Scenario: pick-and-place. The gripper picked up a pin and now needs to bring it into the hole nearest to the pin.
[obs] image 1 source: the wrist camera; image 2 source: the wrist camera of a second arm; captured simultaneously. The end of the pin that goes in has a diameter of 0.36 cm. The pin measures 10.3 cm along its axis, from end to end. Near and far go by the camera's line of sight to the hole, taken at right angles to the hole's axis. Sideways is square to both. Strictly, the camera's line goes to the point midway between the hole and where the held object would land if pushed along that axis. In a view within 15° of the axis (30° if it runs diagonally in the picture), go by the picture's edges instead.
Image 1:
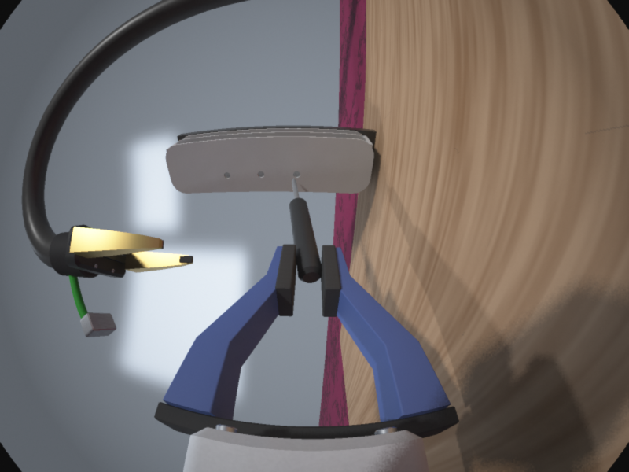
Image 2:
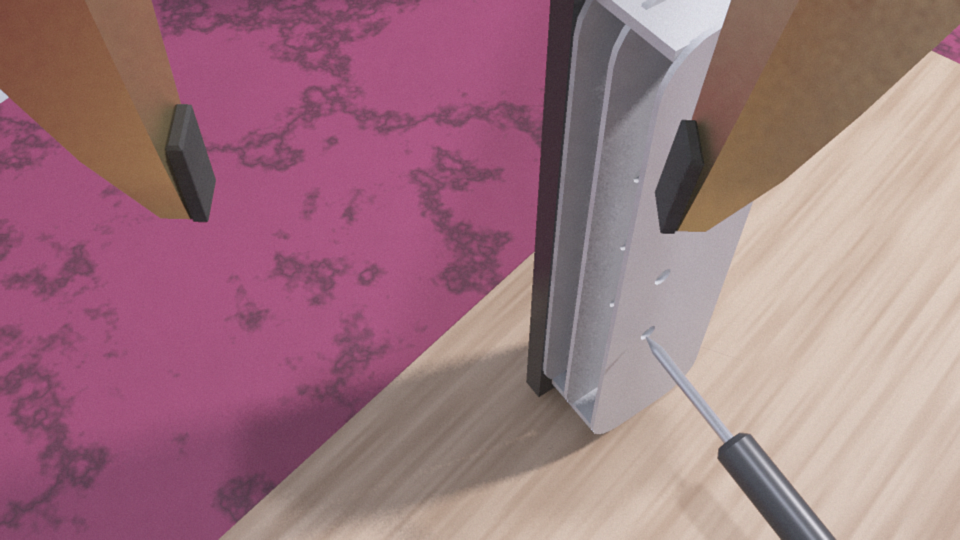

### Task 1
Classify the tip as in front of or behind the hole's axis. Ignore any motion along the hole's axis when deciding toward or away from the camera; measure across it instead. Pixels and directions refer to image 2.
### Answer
in front

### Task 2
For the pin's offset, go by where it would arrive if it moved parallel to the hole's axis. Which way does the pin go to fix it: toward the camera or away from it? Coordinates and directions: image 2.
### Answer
Away from the camera, 4 mm.

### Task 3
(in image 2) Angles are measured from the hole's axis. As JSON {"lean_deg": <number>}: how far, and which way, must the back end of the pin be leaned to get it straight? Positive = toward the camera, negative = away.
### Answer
{"lean_deg": 7}
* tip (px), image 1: (293, 178)
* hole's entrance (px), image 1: (296, 174)
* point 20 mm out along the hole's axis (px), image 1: (295, 185)
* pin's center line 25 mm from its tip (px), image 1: (296, 193)
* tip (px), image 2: (646, 336)
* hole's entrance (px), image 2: (648, 332)
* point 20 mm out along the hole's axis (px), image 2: (692, 379)
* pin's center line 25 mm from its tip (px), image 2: (698, 402)
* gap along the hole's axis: 2 mm
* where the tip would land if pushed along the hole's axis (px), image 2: (642, 332)
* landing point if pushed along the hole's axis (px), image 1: (293, 177)

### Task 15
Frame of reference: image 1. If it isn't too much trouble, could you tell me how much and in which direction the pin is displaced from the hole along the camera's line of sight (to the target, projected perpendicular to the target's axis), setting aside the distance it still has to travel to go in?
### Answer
3 mm away from the camera

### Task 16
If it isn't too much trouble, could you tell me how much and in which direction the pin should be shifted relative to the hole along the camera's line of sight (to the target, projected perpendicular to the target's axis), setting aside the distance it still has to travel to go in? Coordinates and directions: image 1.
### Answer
3 mm toward the camera

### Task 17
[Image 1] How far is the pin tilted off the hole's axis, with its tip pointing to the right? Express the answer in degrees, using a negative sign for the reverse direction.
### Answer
-9

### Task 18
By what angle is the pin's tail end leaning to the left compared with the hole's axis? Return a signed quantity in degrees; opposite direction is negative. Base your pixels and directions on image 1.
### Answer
-9
